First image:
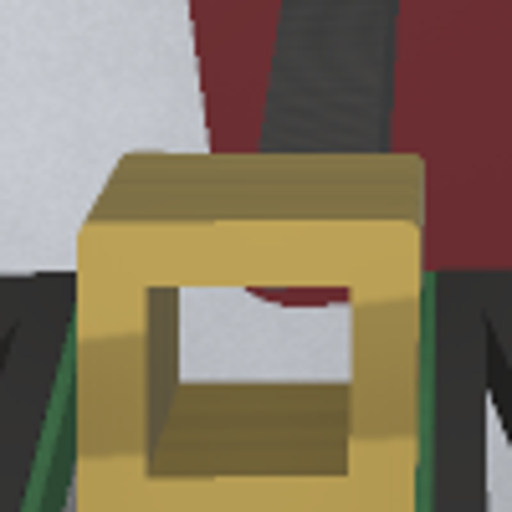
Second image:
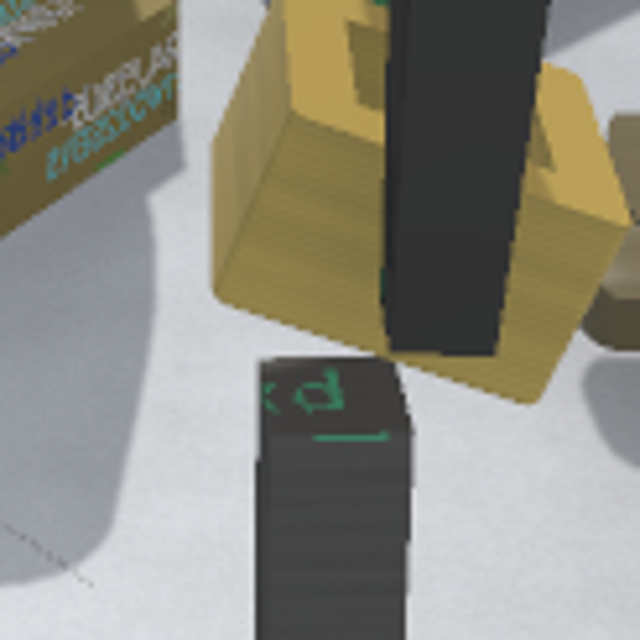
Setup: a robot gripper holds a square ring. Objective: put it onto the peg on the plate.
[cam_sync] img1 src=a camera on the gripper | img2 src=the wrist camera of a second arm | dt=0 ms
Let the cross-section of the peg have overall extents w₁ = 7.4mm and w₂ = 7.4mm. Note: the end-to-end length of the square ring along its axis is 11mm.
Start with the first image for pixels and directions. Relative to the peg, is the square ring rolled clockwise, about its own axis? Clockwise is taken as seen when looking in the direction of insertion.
Yes
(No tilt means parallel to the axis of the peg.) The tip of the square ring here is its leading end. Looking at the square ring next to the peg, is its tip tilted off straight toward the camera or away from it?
Its tip is tilted off away from the camera.
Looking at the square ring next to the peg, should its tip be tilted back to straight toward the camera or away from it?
Its tip should be tilted back toward the camera.
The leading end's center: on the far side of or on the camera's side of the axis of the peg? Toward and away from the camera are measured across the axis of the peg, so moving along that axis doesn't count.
Camera's side
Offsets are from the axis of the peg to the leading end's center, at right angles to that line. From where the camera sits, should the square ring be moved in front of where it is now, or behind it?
behind
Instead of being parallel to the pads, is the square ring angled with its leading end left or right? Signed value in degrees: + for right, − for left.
0
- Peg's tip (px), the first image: (318, 240)
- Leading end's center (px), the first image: (271, 295)
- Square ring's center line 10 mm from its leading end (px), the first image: (251, 373)
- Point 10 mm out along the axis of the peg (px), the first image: (305, 362)
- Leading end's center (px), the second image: (363, 270)
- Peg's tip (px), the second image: (333, 394)
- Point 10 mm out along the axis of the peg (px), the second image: (338, 228)
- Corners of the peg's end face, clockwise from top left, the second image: (257, 358), (394, 355), (415, 433), (270, 436)
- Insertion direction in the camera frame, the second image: [0.05, 0.90, 0.44]
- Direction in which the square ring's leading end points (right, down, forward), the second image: [-0.31, 0.84, 0.44]
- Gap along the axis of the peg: 6.3 mm
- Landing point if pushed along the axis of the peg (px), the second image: (360, 372)
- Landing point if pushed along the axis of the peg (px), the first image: (280, 221)
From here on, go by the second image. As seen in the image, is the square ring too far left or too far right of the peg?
Too far right
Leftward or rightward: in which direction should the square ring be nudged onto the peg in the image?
Leftward
